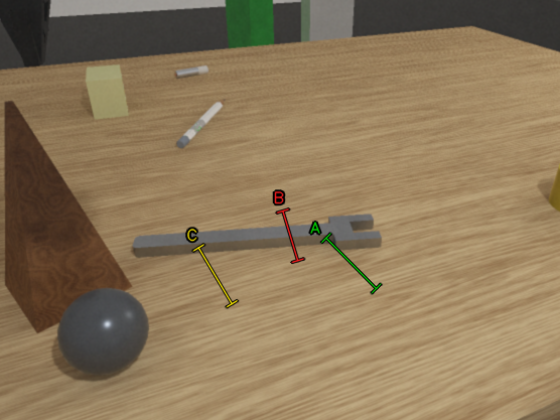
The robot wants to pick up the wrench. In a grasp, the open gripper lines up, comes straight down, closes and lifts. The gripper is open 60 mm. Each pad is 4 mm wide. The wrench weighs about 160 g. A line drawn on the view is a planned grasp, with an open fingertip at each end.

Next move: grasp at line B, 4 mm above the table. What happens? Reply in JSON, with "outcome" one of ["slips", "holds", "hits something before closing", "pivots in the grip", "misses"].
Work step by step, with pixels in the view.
Open fingertips: (282, 211) and (297, 260)
Way in: clear.
The fingers overlap it by 4 mm from their tips.
Width at the pads: 13 mm
Once gripped, the pads press on it head-on.
Weight: about 160 g
Center of mass: (270, 237), 14 mm horizontally from the middle of where it's gripped
The pads can hold that.
Answer: {"outcome": "holds"}
